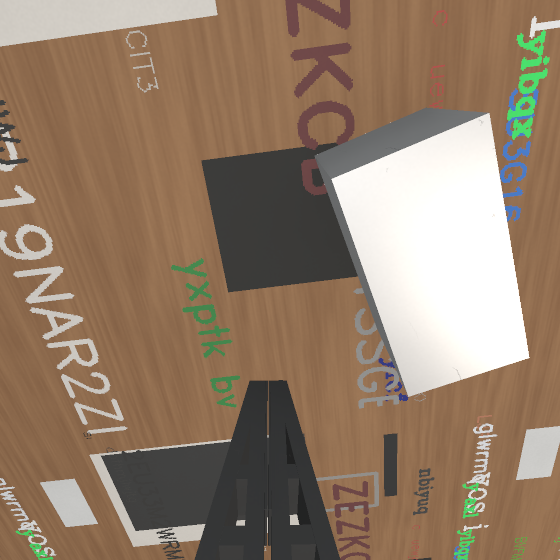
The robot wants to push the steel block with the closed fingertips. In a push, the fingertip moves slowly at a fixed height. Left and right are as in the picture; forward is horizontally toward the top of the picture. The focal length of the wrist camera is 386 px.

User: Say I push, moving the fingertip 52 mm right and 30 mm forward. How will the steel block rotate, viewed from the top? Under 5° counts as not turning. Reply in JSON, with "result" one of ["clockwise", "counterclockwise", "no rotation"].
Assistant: {"result": "counterclockwise"}
